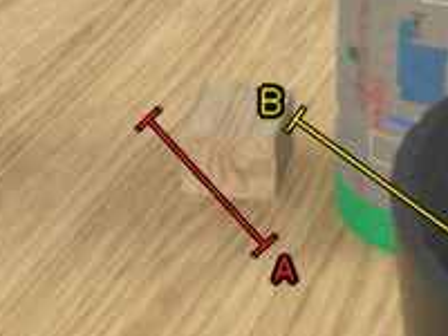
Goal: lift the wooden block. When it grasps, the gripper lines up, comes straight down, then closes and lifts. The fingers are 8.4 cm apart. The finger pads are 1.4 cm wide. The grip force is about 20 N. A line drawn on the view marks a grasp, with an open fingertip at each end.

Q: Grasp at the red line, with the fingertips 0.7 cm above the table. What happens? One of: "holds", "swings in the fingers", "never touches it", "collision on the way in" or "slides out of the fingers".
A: slides out of the fingers
